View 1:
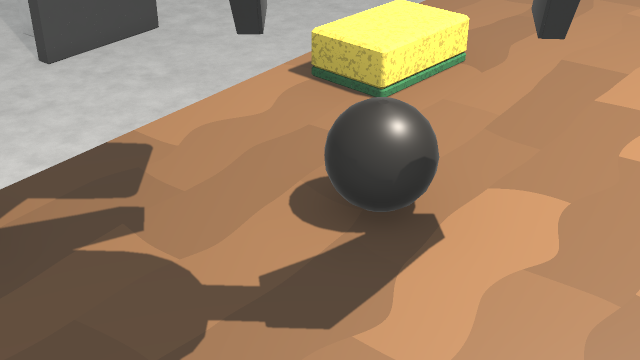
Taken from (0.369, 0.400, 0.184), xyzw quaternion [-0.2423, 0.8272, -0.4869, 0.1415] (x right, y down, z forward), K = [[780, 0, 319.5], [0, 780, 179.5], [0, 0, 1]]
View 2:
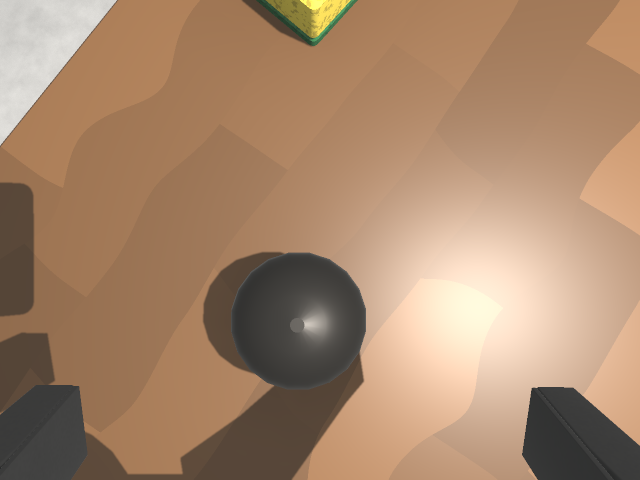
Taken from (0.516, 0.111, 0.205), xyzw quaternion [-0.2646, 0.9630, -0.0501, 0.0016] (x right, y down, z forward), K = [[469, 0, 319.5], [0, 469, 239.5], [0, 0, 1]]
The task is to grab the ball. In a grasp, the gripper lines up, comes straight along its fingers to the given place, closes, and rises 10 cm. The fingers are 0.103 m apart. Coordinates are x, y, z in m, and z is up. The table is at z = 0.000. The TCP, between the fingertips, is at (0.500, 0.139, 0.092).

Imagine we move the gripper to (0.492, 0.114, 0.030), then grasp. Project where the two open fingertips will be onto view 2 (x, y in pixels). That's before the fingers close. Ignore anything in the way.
(222, 324) and (501, 326)

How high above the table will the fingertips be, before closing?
0.030 m

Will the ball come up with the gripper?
Yes
